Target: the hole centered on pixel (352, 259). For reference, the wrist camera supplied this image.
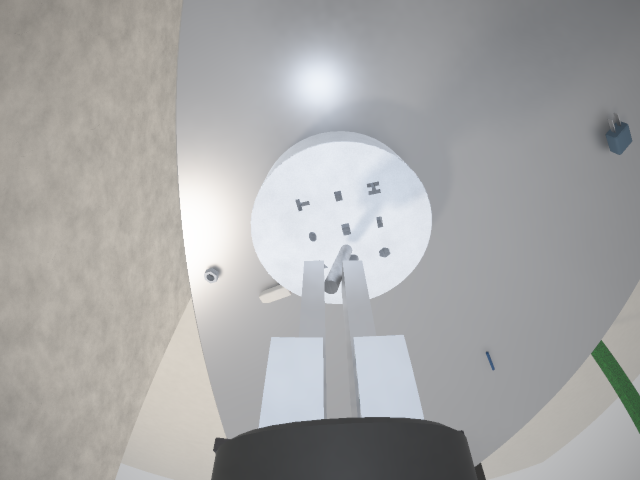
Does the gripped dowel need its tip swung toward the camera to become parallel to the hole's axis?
Yes

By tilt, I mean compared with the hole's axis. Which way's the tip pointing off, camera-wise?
Away from the camera.

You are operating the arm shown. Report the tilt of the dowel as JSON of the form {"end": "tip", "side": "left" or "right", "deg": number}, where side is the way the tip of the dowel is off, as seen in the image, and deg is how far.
{"end": "tip", "side": "right", "deg": 11}

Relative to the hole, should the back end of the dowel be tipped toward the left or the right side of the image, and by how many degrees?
Toward the right side, 11 degrees

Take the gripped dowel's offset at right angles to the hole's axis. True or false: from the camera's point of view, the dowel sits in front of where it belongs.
True
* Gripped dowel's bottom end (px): (346, 250)
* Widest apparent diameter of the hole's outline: 12 px
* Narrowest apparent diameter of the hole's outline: 10 px
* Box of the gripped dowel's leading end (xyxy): [340, 244, 352, 255]
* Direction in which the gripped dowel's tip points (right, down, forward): [0.23, -0.32, 0.92]
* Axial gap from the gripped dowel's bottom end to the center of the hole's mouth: 9 mm
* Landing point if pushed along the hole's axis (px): (345, 243)
